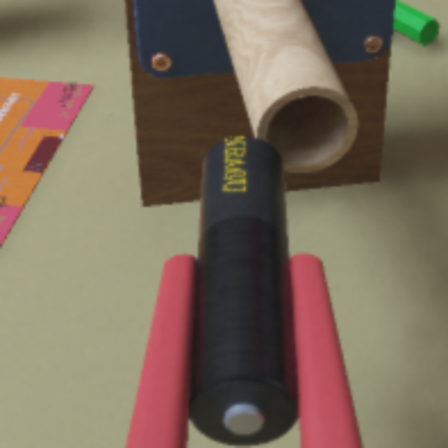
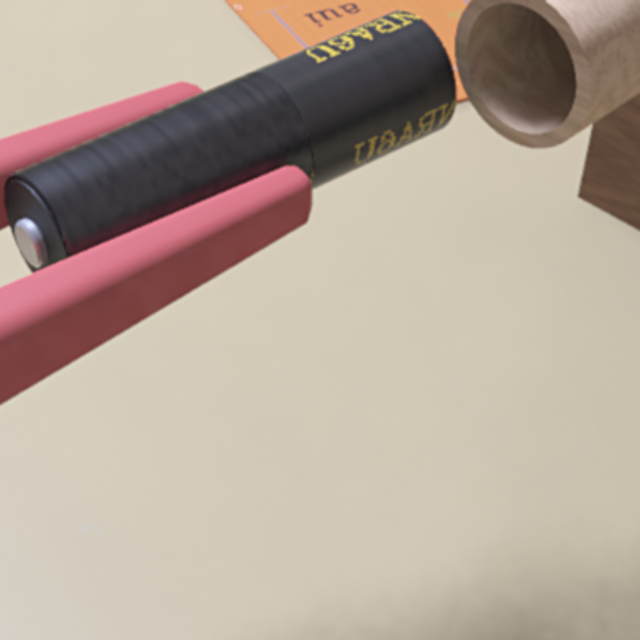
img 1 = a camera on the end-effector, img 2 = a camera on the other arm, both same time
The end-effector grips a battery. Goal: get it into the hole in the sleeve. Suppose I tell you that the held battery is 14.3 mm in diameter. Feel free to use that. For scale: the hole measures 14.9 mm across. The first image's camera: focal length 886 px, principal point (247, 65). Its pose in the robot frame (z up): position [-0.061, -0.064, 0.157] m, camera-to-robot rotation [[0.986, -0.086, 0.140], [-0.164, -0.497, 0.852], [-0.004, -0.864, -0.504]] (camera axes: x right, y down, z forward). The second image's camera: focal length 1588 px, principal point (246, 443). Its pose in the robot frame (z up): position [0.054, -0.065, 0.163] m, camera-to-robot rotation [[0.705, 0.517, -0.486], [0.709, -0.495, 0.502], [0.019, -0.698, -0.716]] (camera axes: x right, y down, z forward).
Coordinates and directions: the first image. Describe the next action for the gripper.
Swing the battery's back end 9° right, pivoting on its leading end. Shift the battery 12.8 mm right and 1.3 mm toward the camera. Then push it straight in.
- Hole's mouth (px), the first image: (307, 131)
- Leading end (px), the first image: (243, 167)
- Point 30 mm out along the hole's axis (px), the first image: (352, 244)
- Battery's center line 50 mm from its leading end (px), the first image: (244, 414)
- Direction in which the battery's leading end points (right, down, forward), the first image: [-0.01, -0.54, 0.84]
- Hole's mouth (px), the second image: (520, 69)
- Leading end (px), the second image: (417, 70)
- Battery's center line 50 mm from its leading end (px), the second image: (37, 240)
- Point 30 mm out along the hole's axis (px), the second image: (331, 184)
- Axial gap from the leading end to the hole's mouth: 2.4 mm
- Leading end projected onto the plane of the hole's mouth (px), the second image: (431, 62)
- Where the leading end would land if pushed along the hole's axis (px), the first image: (241, 159)
